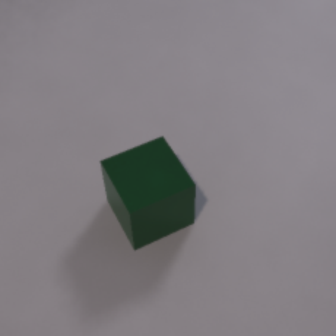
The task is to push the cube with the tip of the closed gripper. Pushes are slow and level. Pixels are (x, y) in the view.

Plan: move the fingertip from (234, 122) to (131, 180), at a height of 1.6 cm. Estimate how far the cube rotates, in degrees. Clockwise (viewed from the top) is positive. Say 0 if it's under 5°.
-48
